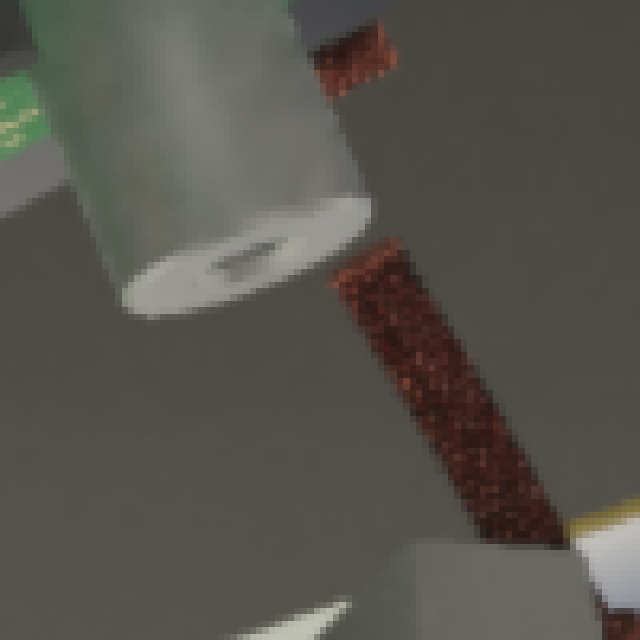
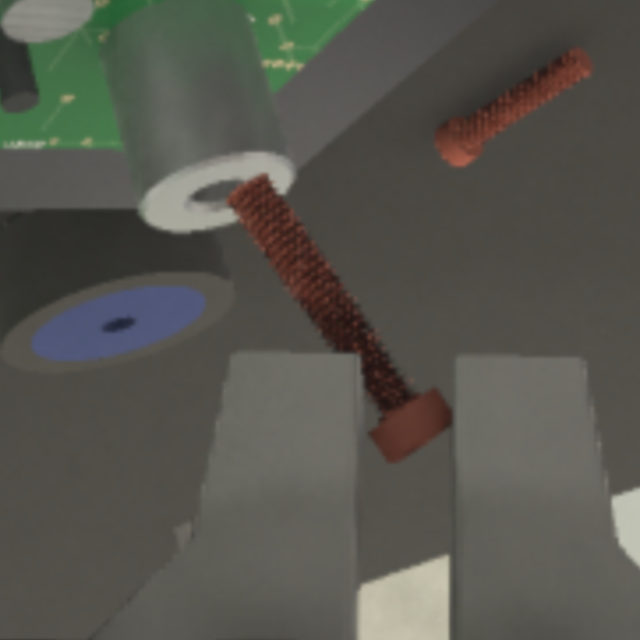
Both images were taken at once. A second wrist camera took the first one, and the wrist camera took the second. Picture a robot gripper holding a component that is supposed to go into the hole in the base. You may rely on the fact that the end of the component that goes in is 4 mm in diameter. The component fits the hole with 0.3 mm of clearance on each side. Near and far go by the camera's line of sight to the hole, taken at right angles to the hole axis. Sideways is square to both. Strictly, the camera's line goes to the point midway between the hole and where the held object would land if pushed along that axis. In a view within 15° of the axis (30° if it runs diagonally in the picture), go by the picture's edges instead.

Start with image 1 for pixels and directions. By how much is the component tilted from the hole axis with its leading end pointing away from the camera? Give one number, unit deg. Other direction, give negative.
-19
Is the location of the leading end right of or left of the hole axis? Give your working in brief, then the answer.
Leading end at [362, 256], hole at [249, 263]
Gap along the axis ≈ 2.5 mm
Pushed straight in, it lands at [341, 206]
Its miss has a component of 106.3 px right
Scale that way ≈ 21.24 px/mm
Offset = 106.3 / 21.24 = 5.0 mm
Answer: Right
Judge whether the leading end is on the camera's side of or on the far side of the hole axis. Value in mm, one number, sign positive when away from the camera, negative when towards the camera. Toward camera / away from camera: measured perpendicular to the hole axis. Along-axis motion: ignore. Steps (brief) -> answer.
Image 1: leading end at [362, 256], hole at [249, 263]
Image 2: leading end at [246, 187], hole at [219, 196]
Let g be the gap along the axis, d the offset away from image 1's camera, and s the offset to the right in image 1
s ≈ 5.0 mm
In image 1 it looks 1.5 mm out along the axis: 0.98 g + 0.22 d = 1.5
In image 2 it looks 2.1 mm across the axis (right is positive): 0.53 d + 0.85 s = 2.1
Solving: g = 2.4 mm, d = -4.1 mm
Answer: -4.1
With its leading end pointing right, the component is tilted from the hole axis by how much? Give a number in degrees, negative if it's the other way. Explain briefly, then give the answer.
Leading end at [362, 256]
10 mm back along its center line: [474, 447]
If it were straight, that would be at [444, 465]
The difference has a component of 36.5 px right
At about 21.65 px/mm, that's 36.5 / 21.65 = 1.7 mm
Its rear end leans asin(1.7 / 10) = 10° that way, so its leading end points left
Answer: -10
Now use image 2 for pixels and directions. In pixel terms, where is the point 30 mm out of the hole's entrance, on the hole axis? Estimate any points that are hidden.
[323, 553]
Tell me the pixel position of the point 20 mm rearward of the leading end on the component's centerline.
[397, 403]
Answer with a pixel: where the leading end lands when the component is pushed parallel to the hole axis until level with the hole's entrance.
[237, 158]
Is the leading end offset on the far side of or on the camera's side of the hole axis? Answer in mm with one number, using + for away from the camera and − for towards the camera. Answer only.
-6.0
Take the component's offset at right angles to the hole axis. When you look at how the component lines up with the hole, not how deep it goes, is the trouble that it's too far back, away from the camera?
No
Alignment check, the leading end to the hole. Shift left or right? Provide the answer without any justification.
Left
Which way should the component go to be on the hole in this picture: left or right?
left
